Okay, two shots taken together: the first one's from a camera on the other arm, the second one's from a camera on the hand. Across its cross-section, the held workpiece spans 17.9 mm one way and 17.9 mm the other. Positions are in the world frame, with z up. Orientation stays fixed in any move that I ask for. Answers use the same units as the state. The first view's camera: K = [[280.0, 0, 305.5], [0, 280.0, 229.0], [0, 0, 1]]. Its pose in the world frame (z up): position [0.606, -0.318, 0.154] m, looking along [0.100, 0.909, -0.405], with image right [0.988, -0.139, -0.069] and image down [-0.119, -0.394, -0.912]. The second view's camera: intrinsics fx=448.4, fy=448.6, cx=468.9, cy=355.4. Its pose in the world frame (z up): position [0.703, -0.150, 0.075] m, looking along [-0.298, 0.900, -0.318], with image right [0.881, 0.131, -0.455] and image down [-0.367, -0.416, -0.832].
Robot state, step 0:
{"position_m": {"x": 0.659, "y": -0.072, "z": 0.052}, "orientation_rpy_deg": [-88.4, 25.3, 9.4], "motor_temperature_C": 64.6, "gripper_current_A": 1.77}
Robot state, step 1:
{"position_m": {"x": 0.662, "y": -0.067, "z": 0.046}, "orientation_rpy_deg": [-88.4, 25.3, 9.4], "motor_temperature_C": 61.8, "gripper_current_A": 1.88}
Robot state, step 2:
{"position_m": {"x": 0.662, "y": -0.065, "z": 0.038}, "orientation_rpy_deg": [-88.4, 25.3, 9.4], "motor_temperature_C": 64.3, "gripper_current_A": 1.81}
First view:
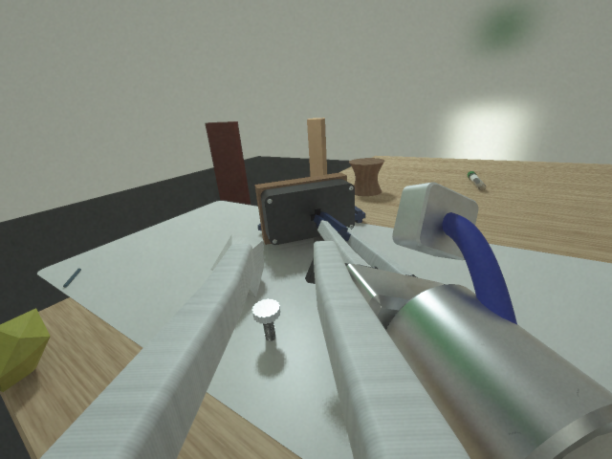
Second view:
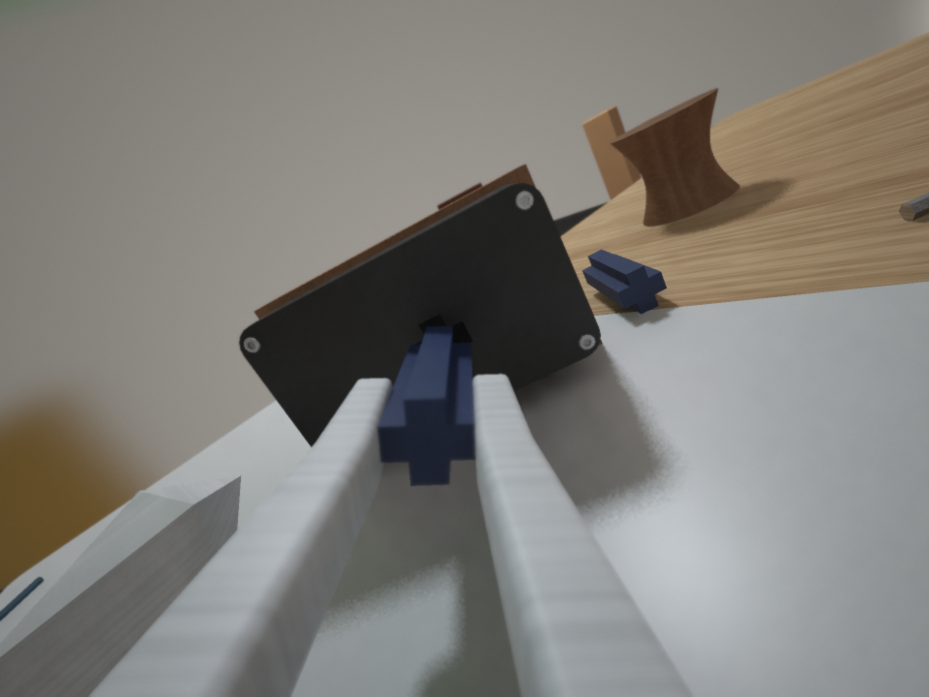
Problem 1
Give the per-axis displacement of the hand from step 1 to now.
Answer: {"x": 0.000, "y": 0.002, "z": -0.008}

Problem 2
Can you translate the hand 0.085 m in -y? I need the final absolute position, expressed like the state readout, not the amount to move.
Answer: {"x": 0.662, "y": -0.150, "z": 0.038}
